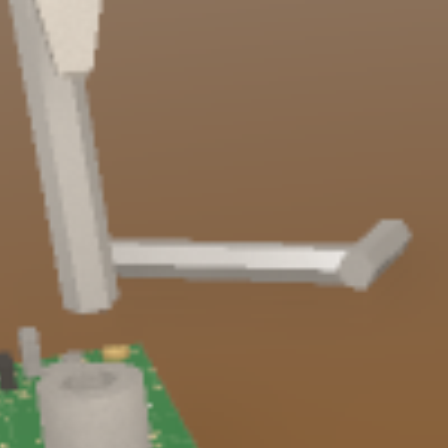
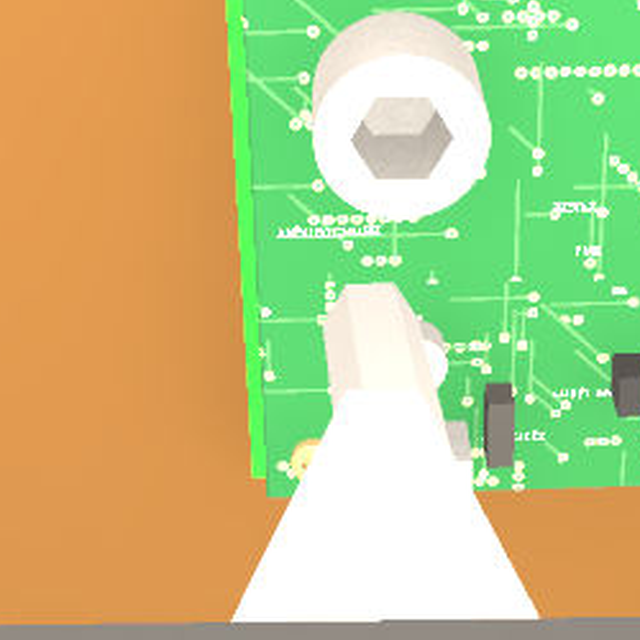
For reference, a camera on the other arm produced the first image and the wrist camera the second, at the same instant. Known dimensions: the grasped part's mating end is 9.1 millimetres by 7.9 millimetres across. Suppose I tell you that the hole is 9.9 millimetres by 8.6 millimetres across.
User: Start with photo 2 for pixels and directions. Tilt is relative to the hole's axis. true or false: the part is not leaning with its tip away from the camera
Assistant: false
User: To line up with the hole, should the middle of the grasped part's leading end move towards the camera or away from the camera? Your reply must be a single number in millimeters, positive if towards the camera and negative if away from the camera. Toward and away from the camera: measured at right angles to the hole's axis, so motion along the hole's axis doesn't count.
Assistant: 15.1
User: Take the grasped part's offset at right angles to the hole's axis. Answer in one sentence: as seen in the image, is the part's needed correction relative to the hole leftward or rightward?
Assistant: Its needed correction is rightward.
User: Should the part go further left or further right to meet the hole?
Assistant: right
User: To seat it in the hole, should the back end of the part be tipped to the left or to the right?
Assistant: left
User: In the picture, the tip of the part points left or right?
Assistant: left
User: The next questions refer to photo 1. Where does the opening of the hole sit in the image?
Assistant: [89, 380]
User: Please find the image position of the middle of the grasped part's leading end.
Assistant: [91, 304]
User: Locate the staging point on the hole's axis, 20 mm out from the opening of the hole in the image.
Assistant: [72, 257]
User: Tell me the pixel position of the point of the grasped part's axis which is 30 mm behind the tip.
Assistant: [61, 126]
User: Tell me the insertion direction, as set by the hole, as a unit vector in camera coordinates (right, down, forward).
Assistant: [0.09, 0.91, 0.41]
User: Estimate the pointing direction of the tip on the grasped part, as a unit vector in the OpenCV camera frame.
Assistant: [0.11, 0.86, 0.50]
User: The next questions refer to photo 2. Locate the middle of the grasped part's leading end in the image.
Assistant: [370, 319]
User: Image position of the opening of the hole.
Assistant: [402, 138]
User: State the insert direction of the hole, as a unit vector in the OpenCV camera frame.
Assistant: [-0.04, -0.47, 0.88]
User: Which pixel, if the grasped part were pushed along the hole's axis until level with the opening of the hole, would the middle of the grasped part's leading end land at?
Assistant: [367, 283]
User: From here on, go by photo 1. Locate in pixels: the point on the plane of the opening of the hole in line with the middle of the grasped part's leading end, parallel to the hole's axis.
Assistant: [97, 347]
